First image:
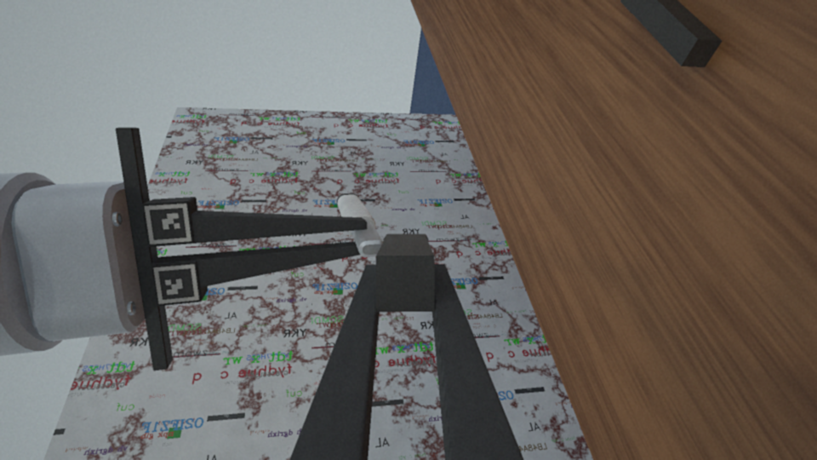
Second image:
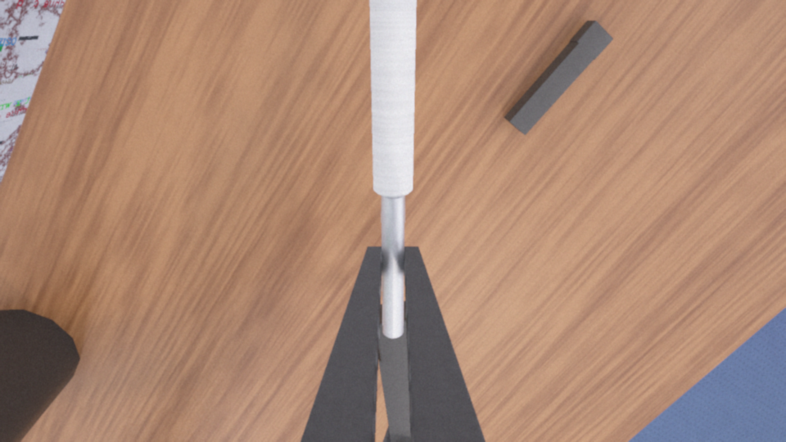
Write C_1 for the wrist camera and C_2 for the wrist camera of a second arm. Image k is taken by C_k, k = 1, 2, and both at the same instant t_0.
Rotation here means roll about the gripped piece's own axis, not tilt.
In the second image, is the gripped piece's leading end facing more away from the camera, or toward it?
Toward
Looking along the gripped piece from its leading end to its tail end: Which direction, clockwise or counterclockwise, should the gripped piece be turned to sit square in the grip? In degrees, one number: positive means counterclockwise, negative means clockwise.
0
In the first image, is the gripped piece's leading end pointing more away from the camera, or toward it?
Away
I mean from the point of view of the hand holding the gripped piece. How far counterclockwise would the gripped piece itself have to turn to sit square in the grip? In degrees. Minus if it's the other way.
0
